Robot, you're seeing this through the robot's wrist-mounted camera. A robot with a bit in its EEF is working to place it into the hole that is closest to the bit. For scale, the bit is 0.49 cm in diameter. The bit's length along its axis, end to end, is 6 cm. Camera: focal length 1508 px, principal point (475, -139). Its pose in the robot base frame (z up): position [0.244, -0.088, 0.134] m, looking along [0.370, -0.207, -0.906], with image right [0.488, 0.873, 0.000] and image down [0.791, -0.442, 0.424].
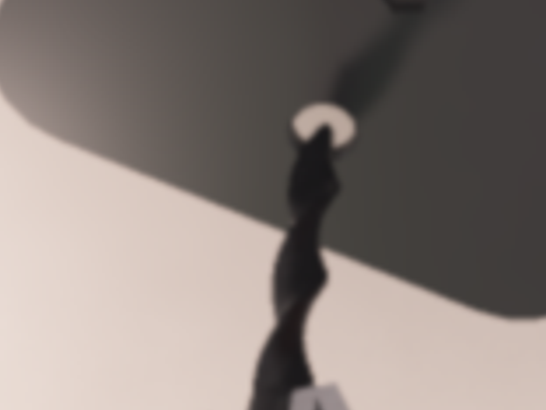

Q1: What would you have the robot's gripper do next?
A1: It's lined up and straight, so guide it straight in.
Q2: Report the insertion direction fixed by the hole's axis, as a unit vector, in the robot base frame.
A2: [0.00, 0.00, -1.00]
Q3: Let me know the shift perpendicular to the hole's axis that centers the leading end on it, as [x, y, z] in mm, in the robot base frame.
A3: [0.0, 0.0, 0.0]
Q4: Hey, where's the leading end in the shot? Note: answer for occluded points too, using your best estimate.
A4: (321, 143)
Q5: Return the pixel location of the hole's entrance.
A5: (323, 133)
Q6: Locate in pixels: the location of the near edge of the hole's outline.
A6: (327, 108)
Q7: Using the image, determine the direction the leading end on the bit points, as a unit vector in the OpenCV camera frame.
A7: [0.00, -0.42, 0.91]
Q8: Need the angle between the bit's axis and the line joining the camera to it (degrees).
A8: 36.0°
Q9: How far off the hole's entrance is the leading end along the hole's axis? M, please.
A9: 0.001 m
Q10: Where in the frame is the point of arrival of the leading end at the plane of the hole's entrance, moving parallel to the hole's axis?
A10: (323, 133)
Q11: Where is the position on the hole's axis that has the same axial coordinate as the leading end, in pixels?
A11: (321, 143)
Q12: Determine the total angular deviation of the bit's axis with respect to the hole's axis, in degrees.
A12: 0.0°
